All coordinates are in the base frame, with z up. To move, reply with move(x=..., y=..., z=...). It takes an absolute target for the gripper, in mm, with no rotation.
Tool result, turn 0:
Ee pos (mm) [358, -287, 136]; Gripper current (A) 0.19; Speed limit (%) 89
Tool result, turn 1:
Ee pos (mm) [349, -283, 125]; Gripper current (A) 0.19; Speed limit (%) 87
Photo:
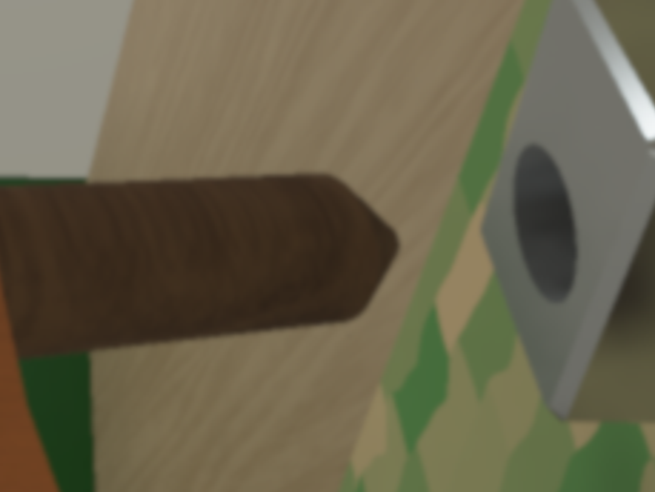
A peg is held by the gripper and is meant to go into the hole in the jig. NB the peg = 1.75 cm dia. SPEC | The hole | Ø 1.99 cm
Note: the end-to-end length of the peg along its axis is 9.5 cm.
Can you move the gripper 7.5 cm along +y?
move(x=349, y=-208, z=125)

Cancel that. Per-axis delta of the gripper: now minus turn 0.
[-9, 4, -11]
